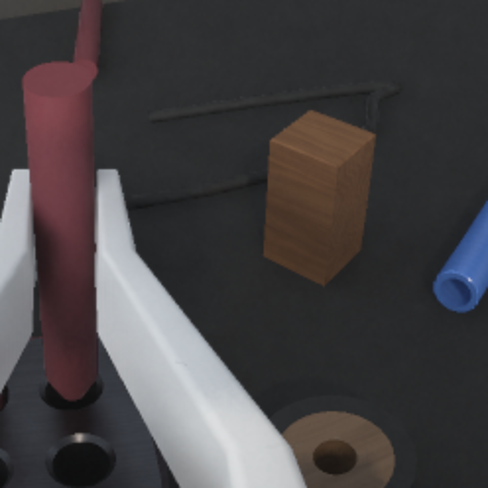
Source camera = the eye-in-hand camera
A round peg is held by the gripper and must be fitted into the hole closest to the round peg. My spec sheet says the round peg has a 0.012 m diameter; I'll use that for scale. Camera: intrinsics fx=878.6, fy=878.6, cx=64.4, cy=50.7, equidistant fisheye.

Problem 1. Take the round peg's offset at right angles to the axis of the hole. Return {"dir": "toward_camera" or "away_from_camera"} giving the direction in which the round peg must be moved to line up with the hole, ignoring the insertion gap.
{"dir": "away_from_camera"}
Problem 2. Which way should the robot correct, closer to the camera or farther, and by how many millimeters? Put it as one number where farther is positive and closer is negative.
+2 mm
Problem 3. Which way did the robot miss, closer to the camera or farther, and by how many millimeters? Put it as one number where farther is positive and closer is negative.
-2 mm
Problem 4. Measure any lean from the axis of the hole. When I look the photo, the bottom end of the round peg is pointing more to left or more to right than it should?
left
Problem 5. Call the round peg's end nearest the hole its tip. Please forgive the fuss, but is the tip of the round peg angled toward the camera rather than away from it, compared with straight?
No
